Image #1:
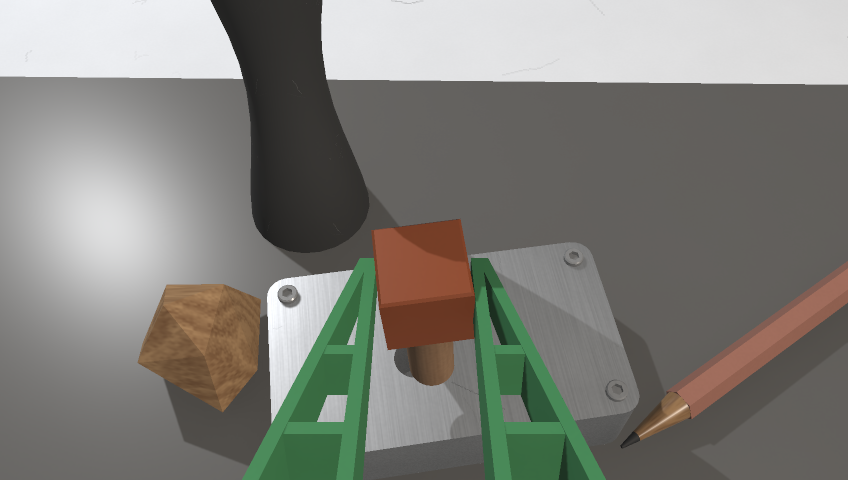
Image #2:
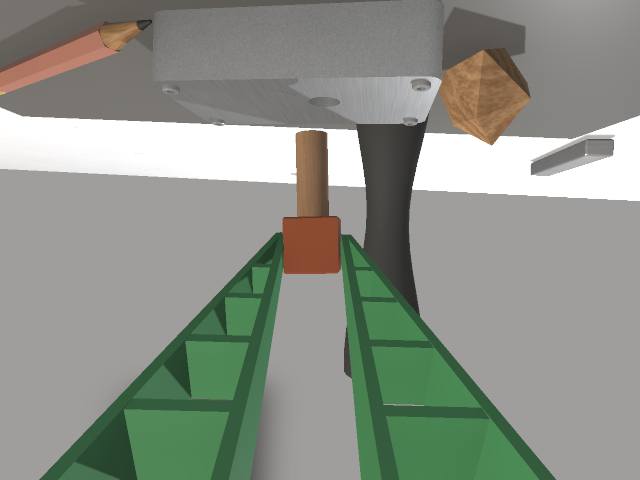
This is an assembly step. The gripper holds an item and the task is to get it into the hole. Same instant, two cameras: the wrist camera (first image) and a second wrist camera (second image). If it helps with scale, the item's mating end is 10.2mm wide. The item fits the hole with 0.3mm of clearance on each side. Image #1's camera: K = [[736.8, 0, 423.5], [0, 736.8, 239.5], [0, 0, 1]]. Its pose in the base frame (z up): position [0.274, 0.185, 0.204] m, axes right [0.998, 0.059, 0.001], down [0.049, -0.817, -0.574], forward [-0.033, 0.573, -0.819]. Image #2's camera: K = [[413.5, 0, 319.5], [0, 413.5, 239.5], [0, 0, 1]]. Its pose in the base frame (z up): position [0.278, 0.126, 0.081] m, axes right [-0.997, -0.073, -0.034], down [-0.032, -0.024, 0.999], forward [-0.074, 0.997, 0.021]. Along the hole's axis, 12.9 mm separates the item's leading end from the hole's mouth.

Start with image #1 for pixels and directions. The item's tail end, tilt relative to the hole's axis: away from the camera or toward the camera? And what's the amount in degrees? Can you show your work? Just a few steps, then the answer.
If it were straight, the item would be seen about 25° from end-on
It's seen about 25° from end-on
Its tail end leans 25 - 25 = 0°
Final answer: 0 degrees
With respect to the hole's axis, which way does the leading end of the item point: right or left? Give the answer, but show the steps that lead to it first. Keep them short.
Leading end at [431, 364]
30 mm back along its center line: [425, 299]
If it were straight, that would be at [433, 297]
The difference has a component of 8.2 px left
At about 5.14 px/mm, that's 8.2 / 5.14 = 1.6 mm
Its tail end leans asin(1.6 / 30) = 3° that way, so its leading end points right
Final answer: Right
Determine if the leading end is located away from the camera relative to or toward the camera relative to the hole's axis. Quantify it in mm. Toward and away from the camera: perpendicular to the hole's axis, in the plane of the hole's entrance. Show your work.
Image #1: leading end at [431, 364], hole at [415, 357]
Image #2: leading end at [311, 134], hole at [324, 102]
Let g be the gap along the axis, d the offset away from image #1's camera, and s the offset to the right in image #1
s ≈ 3.8 mm
In image #1 it looks -1.7 mm out along the axis: 0.44 g + 0.9 d - 0.02 s = -1.7
In image #2 it looks 9.9 mm out along the axis: 0.96 g + 0.3 d = 9.9
Solving: g = 12.8 mm, d = -8.1 mm
Final answer: Toward, 8.1 mm
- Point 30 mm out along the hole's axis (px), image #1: [414, 295]
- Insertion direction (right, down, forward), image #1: [0.00, 0.57, 0.82]
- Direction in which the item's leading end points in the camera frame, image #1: [0.05, 0.57, 0.82]
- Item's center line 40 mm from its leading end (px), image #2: [314, 259]
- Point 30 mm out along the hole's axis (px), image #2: [321, 190]
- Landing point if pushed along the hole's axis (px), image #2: [312, 93]
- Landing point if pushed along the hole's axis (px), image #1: [431, 388]
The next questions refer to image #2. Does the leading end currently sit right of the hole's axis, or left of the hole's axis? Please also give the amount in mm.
Left, 3.8 mm
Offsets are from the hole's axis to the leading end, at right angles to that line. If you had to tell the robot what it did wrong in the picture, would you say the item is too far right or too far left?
I'd say it's too far left.
